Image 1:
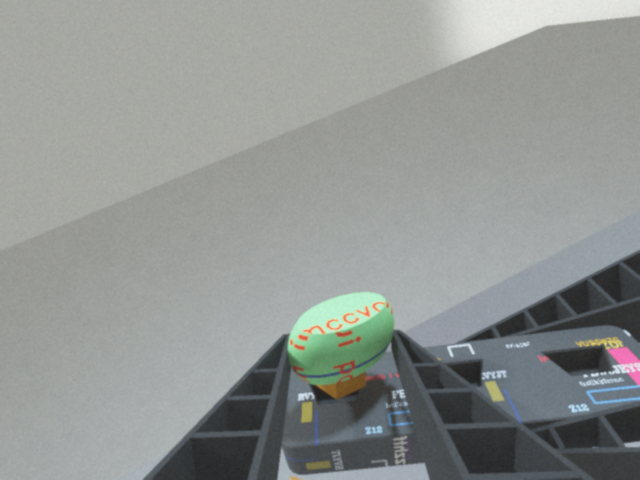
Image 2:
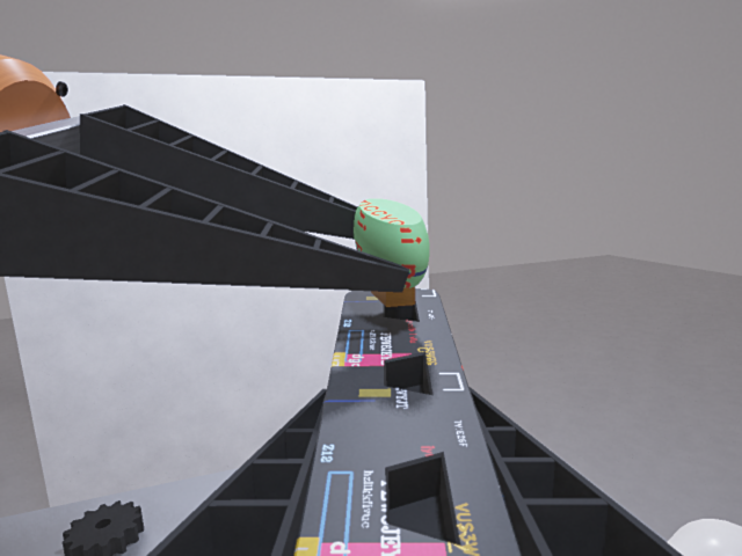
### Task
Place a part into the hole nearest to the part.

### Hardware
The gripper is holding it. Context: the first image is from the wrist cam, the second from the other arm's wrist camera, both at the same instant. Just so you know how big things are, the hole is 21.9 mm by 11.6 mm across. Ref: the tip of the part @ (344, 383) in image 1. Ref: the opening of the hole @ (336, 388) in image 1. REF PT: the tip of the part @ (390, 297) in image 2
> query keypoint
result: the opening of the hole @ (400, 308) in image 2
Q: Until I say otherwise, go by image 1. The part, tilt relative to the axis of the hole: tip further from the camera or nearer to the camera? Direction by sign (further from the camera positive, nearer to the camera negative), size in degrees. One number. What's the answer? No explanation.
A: 1
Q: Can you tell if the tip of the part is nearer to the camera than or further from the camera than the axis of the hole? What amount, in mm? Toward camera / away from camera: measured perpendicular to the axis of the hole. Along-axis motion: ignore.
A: nearer, 4.1 mm
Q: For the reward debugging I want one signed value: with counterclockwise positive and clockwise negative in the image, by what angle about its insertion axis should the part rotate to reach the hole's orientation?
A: -27°
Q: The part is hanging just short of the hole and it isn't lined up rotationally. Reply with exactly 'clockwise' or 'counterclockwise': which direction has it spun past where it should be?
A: counterclockwise
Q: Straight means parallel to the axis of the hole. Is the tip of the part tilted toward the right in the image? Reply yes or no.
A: no
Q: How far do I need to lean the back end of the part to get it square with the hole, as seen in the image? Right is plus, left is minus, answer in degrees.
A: -6°
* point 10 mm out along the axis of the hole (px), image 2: (400, 284)
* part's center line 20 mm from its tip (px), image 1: (343, 342)
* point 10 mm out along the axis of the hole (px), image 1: (332, 369)
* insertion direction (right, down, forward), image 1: [0.16, 0.87, 0.47]
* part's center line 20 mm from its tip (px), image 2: (389, 246)
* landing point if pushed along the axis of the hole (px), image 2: (390, 312)
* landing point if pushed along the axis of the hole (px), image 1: (346, 395)
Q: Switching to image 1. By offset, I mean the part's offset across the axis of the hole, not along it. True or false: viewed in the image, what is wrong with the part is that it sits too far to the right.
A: True
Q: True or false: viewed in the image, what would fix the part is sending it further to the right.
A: False
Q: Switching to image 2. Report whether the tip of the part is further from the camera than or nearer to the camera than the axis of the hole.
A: nearer
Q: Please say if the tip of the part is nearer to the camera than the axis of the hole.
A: yes
